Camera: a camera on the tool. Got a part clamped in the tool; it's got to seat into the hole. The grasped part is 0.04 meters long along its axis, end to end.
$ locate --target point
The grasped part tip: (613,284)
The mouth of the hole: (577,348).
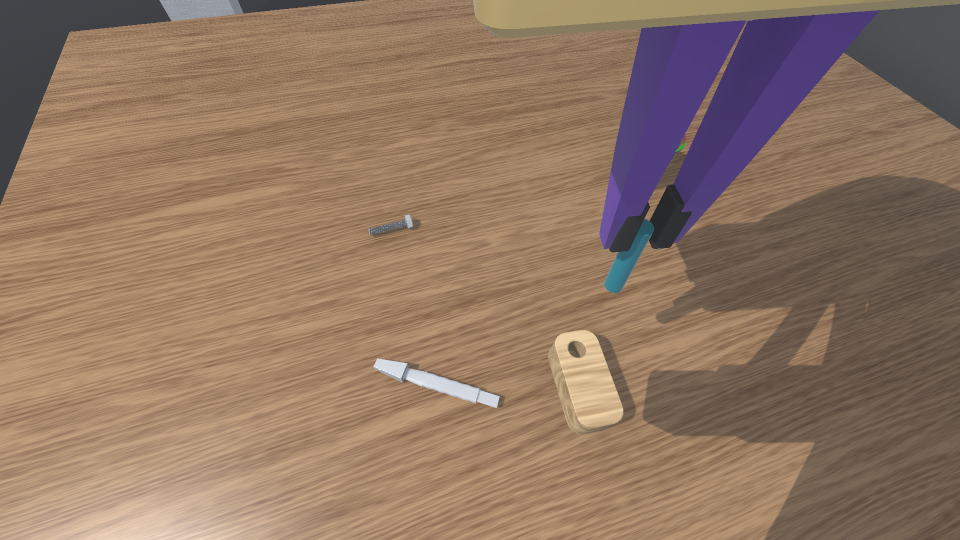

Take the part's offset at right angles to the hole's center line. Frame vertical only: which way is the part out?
Toward the top

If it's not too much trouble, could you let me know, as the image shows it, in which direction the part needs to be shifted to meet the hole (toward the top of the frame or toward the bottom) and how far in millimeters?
Toward the bottom of the frame, 6.0 mm

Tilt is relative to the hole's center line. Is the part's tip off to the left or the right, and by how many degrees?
The right, 5°

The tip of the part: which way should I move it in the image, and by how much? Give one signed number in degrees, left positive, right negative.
5°
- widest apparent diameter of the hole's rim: 18 px
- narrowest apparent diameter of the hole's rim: 16 px
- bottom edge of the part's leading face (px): (615,292)
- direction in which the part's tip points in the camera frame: [0.04, 0.55, 0.83]
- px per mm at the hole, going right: 1.7
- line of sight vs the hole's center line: 26°
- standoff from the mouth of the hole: 63.7 mm
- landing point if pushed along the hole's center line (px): (576,338)
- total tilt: 5°
